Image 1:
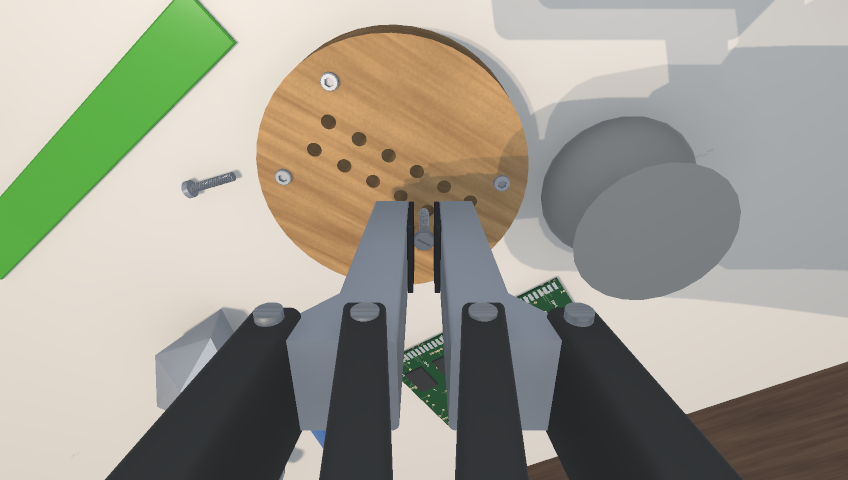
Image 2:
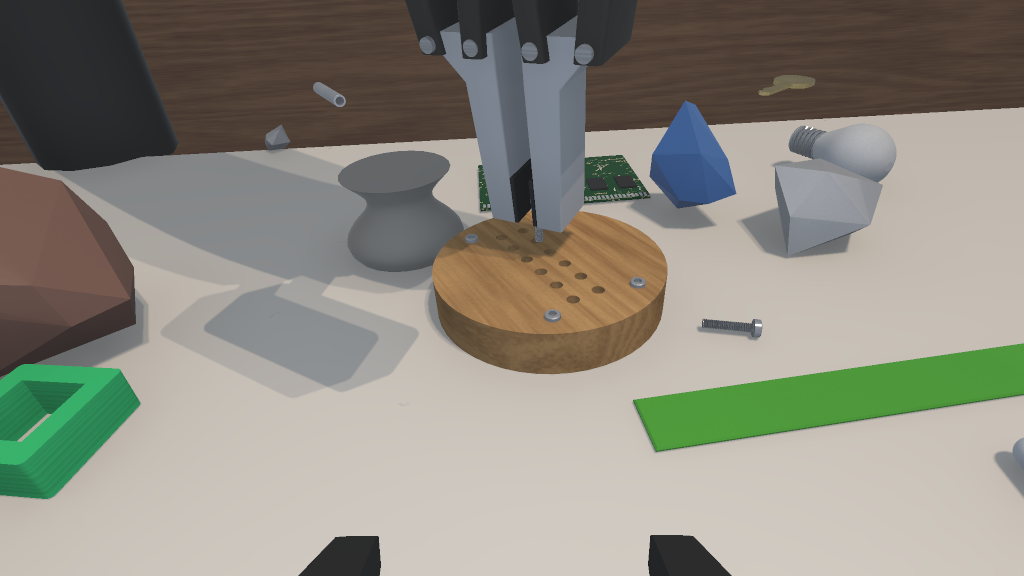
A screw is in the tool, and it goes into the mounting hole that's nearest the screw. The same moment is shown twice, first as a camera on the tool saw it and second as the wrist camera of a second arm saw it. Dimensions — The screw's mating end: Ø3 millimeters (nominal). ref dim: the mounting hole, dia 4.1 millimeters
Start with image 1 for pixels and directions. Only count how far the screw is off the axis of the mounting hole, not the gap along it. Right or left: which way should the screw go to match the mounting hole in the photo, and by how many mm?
Right, 1.1 mm
